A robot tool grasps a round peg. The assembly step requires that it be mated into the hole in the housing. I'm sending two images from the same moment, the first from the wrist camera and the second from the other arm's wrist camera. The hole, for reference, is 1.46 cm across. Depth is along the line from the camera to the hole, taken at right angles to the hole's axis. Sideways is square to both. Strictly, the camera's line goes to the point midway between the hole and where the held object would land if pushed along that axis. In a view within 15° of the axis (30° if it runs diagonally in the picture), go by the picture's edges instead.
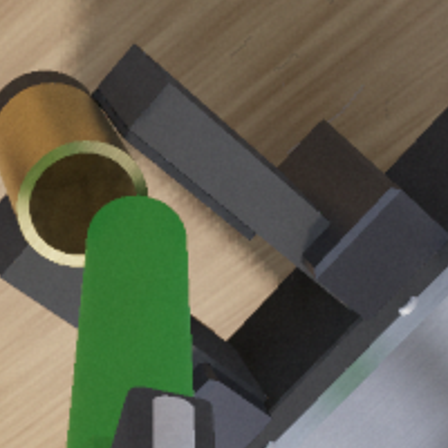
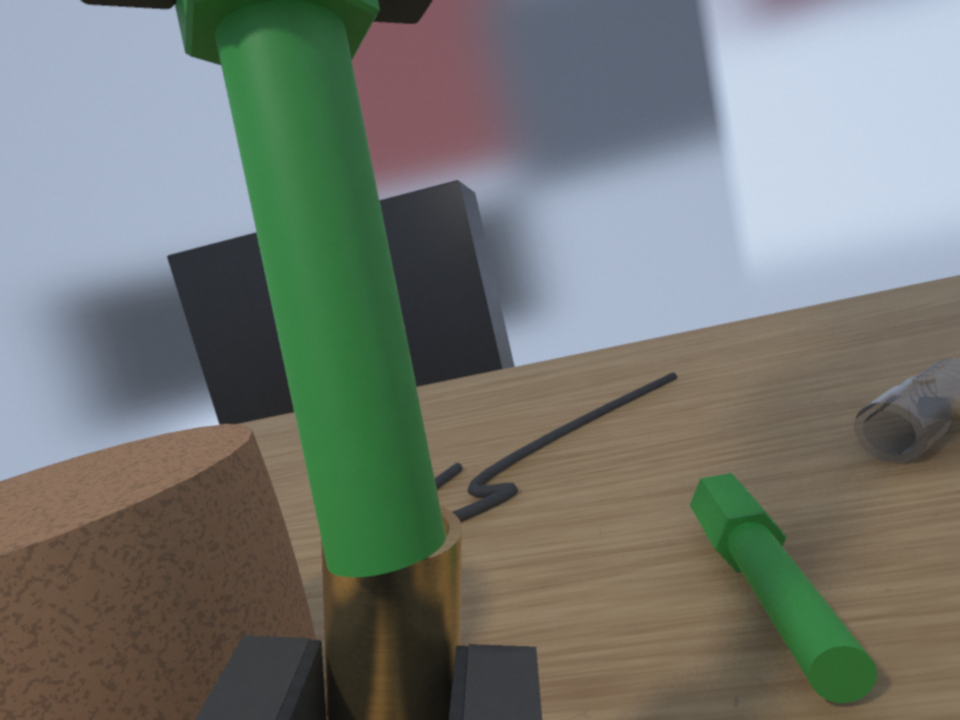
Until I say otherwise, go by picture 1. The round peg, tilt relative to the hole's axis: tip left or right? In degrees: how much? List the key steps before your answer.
Tip at (137, 241)
30 mm back along its center line: (133, 362)
If it were straight, that would be at (195, 344)
The difference has a component of 63.7 px left
At about 8.69 px/mm, that's 63.7 / 8.69 = 7.3 mm
Its back end leans asin(7.3 / 30) = 14° that way, so its tip points right
=> 14 degrees right
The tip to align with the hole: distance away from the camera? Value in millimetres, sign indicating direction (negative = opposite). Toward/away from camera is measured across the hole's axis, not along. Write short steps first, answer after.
Picture 1: tip at (137, 241), hole at (83, 205)
Picture 2: tip at (387, 549), hole at (392, 528)
Let g be the gap along the axis, d the offset away from picture 1's camera, and s the offset to the right in picture 1
s ≈ 4.0 mm
In picture 1 it looks 7.5 mm out along the axis: 0.41 g + 0.91 d - 0.03 s = 7.5
In picture 2 it looks -2.3 mm out along the axis: 0.89 g - 0.39 d - 0.24 s = -2.3
Solving: g = 1.8 mm, d = 7.6 mm
=> -7.6
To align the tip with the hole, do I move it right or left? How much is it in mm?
4.0 mm left
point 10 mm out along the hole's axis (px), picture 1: (98, 234)
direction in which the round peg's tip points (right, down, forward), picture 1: [0.00, -0.58, 0.82]
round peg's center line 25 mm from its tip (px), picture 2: (343, 332)
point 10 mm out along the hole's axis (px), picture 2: (392, 454)
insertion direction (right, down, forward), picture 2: [-0.02, 0.98, 0.20]
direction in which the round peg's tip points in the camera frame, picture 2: [0.19, 0.98, 0.06]
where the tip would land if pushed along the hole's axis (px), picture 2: (387, 564)
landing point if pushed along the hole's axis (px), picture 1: (134, 235)
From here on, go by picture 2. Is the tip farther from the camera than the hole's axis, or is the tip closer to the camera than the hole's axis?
closer
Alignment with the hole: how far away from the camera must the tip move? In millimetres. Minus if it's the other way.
8.5
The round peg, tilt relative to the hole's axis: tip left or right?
right
